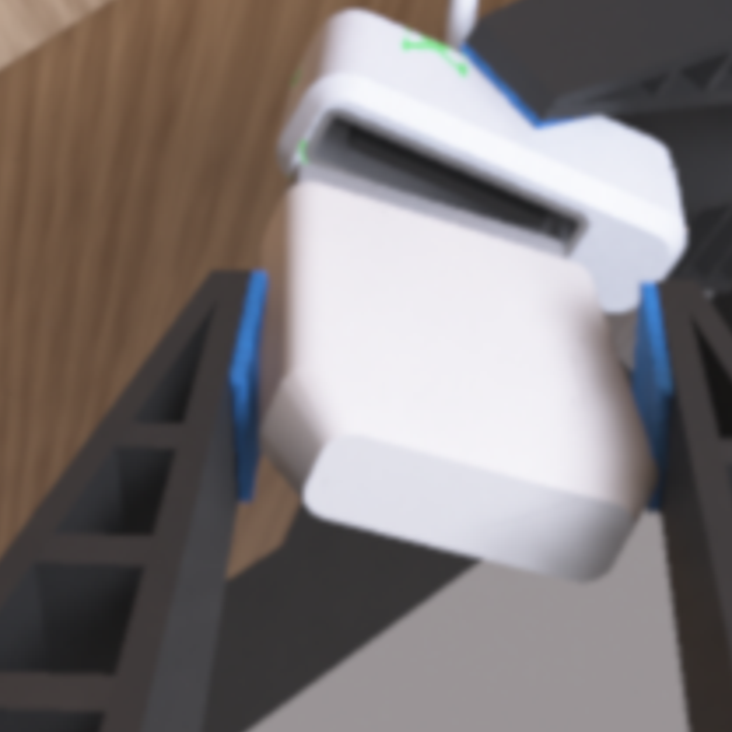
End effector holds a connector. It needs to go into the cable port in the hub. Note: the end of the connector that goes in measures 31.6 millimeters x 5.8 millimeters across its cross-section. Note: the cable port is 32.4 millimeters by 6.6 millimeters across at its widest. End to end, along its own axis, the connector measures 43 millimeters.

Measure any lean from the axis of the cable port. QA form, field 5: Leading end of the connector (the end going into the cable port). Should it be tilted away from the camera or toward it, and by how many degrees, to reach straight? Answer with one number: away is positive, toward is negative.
-7°

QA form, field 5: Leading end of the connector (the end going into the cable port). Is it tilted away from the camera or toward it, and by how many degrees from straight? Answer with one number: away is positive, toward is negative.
7°

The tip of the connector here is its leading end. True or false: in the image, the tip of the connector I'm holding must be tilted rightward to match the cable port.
True

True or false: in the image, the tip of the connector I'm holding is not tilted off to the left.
False

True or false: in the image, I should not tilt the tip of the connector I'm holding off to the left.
True

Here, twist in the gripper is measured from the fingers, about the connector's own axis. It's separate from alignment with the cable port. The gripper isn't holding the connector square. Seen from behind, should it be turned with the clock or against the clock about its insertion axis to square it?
It should be turned against the clock.

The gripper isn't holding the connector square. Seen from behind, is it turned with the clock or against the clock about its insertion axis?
It's turned with the clock.

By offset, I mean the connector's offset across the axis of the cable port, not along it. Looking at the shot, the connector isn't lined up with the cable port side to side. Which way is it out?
Left

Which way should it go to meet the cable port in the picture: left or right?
Right

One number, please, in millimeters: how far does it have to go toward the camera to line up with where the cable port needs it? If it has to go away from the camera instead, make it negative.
-2.5 mm

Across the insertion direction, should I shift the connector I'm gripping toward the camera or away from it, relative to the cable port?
I should shift it away from the camera.

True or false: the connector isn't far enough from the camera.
True

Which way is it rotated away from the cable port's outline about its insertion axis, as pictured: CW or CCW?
CCW

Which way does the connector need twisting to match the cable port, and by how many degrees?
Clockwise, 4°

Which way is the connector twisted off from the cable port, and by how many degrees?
Counterclockwise, 4°
